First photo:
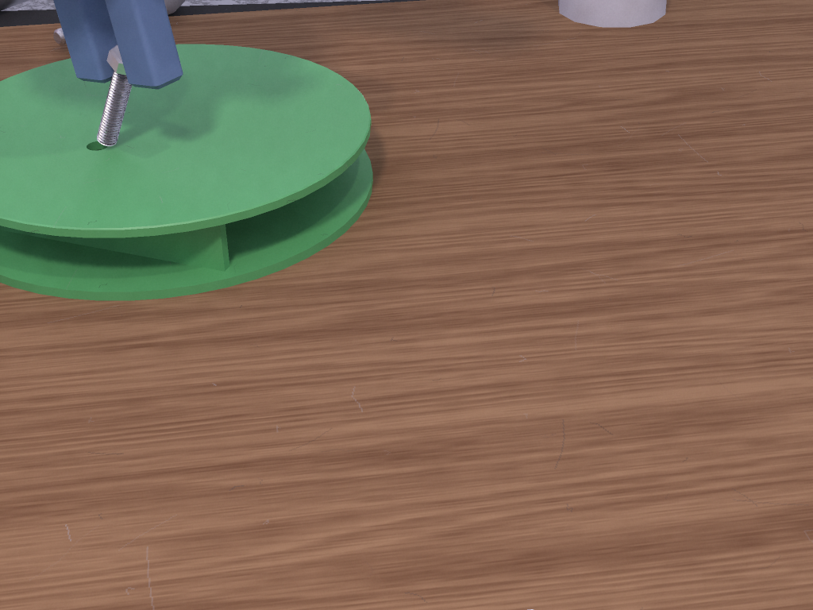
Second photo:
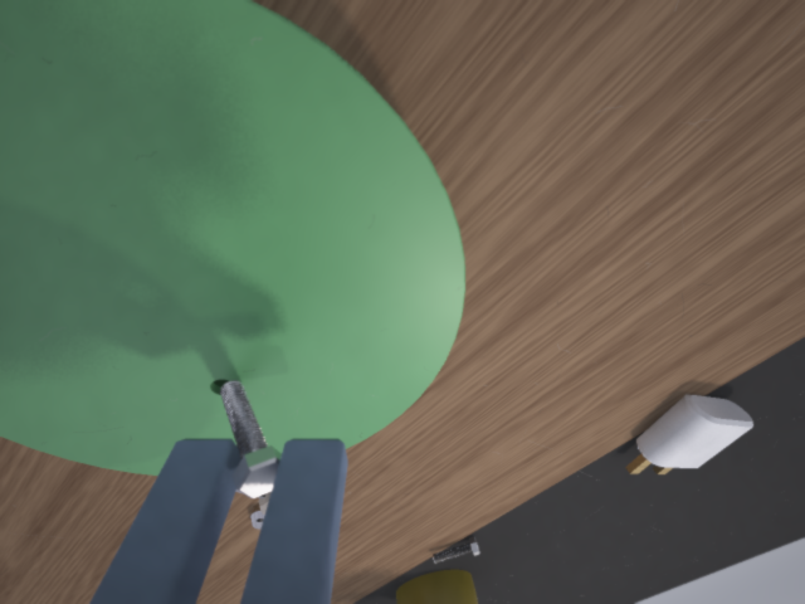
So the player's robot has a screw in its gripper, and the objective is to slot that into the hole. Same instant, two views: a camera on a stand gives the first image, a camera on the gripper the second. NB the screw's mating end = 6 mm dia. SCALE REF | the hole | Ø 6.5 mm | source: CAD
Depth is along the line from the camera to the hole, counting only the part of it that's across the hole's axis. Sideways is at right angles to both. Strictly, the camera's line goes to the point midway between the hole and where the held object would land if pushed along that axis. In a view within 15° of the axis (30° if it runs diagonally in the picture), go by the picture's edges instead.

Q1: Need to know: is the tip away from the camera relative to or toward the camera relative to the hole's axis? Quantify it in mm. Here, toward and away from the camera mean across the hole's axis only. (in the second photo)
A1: toward, 2.4 mm
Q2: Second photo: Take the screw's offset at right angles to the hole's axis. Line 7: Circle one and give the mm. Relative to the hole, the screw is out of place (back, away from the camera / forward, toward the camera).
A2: Forward, toward the camera, 2.4 mm
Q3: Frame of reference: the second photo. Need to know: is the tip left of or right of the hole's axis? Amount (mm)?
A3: right, 2.2 mm
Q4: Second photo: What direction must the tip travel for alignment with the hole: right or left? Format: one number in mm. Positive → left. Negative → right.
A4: 2.2
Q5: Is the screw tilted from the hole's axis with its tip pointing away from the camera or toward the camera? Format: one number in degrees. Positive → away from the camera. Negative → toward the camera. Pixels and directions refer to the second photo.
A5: 15
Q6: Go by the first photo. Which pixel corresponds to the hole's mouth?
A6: (97, 145)
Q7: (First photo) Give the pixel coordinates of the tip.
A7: (106, 140)
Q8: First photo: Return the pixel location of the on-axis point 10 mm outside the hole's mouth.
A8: (92, 114)
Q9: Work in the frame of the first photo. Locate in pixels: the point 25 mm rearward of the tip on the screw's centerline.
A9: (124, 72)
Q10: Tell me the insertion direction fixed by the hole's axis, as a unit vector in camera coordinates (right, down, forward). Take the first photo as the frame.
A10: [0.01, 0.84, 0.54]
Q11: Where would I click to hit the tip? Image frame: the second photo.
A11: (231, 389)
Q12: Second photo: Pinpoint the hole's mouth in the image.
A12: (223, 387)
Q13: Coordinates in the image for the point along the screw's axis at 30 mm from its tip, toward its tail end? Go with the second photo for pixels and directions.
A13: (262, 473)
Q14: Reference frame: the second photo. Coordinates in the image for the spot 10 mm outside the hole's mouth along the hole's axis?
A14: (214, 417)
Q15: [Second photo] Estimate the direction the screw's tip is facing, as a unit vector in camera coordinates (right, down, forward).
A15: [-0.55, -0.43, 0.71]
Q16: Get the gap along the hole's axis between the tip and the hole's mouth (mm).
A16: 2.2 mm
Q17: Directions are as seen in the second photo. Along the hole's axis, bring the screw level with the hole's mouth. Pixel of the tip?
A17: (233, 383)
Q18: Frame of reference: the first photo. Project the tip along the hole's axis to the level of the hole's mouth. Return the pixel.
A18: (107, 147)
